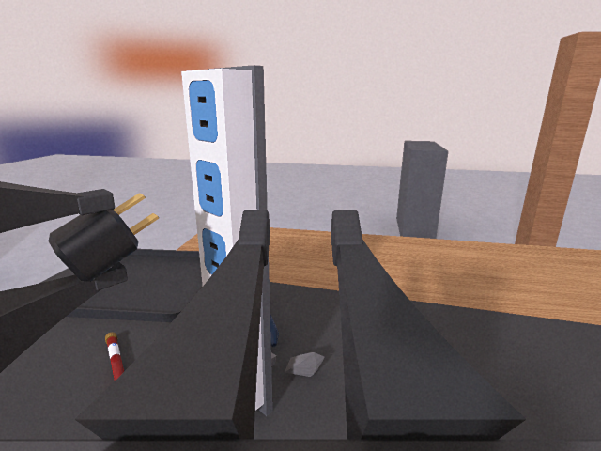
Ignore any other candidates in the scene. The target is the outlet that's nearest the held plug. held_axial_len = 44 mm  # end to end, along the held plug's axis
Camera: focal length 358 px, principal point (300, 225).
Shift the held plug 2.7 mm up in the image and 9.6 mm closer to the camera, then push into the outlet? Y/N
No. That move goes the wrong way. Swing the held plug's rear end 22° up in the image and 12° closer to the camera, pivoting on its leading end. Shift the held plug 2.7 mm up in the image and 9.6 mm farther from the camera. Then push it straight in.
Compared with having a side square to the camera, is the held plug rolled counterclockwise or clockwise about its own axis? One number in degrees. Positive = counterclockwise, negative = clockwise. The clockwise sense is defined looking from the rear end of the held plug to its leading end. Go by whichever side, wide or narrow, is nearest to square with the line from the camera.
-22
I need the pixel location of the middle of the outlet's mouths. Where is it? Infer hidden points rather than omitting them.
(209, 188)
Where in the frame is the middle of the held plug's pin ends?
(149, 205)
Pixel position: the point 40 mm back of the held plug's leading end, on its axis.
(73, 255)
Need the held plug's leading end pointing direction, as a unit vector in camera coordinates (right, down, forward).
[0.69, -0.59, 0.43]
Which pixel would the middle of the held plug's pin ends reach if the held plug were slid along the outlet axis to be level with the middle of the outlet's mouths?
(218, 191)
